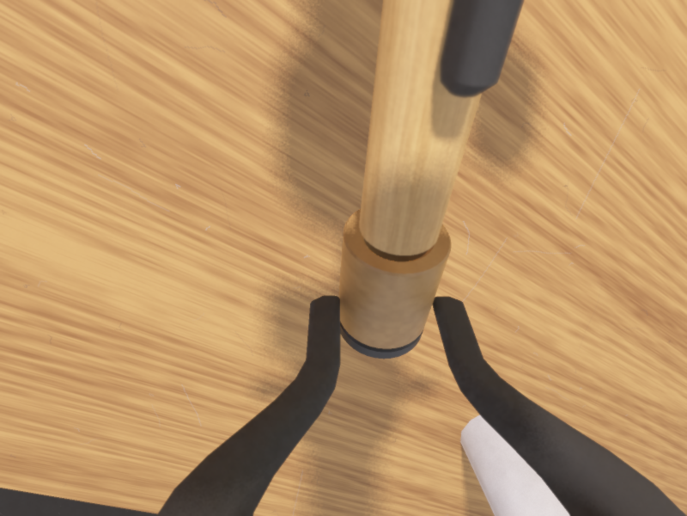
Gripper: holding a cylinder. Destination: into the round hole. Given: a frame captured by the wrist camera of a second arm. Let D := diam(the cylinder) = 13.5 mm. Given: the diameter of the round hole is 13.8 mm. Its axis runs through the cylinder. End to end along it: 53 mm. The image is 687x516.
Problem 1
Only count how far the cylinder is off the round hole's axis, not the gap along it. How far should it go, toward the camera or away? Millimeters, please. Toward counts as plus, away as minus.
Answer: -9.7 mm
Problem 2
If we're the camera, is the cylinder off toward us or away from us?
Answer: toward us
